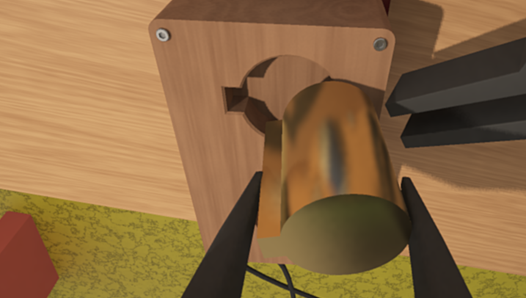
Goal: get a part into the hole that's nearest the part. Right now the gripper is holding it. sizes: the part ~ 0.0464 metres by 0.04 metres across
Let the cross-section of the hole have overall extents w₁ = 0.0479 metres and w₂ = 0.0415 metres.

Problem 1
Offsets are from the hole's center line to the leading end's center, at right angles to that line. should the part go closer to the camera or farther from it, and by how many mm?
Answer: closer to the camera, 7 mm
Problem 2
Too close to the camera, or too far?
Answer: Too far.
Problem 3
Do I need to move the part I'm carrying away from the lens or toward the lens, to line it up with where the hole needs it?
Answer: I need to move it toward the lens.
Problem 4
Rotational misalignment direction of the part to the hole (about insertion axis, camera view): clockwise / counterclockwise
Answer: counterclockwise
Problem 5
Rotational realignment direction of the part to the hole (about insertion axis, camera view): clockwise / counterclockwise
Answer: clockwise
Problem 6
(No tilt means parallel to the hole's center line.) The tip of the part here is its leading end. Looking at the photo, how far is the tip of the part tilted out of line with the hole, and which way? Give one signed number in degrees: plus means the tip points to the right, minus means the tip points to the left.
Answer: -4°
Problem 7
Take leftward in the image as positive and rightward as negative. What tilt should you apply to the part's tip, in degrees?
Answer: -4°
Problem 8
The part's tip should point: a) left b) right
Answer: b
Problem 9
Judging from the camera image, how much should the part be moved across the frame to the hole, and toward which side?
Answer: 17 mm toward the left
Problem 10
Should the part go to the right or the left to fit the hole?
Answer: It should go to the left.
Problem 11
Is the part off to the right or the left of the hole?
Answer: It's off to the right.
